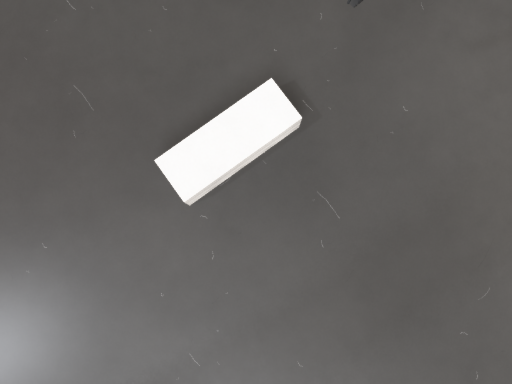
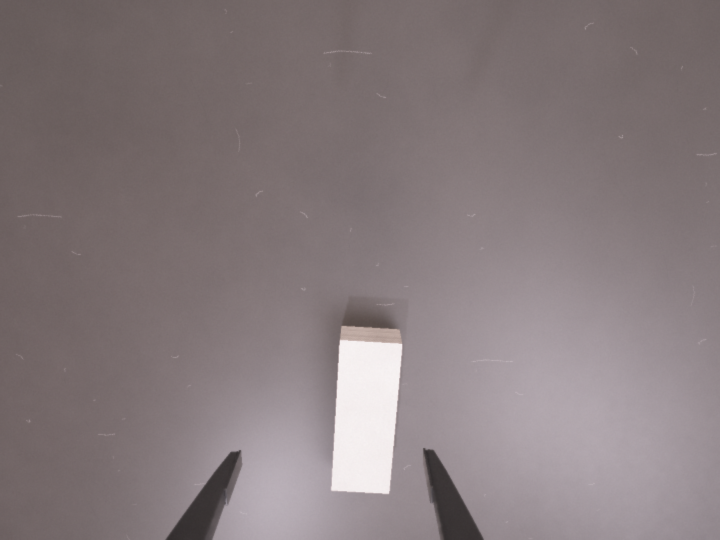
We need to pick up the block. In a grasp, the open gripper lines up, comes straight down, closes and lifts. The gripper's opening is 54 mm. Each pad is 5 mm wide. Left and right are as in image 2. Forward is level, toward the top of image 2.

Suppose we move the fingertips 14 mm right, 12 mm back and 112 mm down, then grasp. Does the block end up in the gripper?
Yes

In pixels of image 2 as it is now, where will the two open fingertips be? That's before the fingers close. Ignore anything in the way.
[317, 347] and [424, 346]
